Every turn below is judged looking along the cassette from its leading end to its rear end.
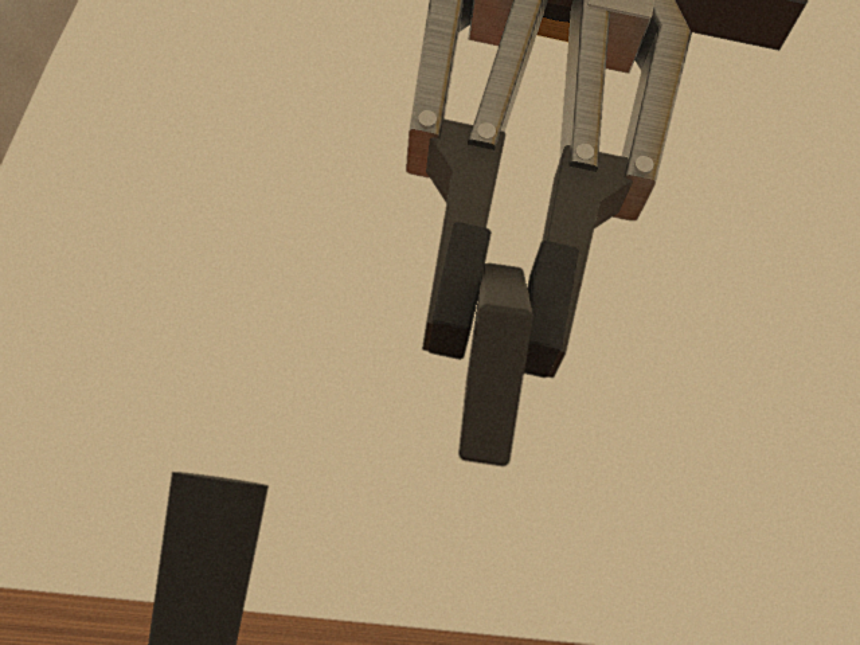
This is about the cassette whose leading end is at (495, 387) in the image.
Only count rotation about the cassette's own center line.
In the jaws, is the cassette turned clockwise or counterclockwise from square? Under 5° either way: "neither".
neither
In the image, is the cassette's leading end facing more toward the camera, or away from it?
toward
